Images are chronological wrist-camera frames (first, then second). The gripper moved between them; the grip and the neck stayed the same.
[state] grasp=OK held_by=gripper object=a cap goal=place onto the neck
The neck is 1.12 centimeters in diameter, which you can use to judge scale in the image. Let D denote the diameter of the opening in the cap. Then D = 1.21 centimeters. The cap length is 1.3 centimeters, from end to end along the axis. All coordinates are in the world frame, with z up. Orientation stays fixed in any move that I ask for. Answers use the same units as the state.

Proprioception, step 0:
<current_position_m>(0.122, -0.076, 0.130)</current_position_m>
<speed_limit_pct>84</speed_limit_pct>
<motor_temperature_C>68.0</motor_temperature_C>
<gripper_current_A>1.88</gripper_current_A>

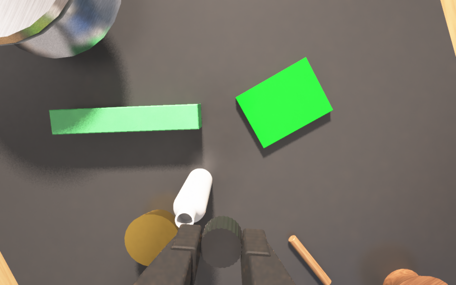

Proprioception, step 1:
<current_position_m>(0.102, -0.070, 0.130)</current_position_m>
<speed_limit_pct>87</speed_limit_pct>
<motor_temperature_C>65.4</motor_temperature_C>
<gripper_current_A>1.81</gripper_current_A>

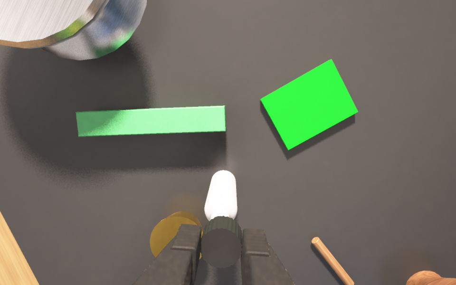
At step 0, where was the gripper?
(0.122, -0.076, 0.130)
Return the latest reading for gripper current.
1.81 A
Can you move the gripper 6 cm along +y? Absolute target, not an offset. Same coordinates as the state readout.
(0.102, -0.010, 0.130)
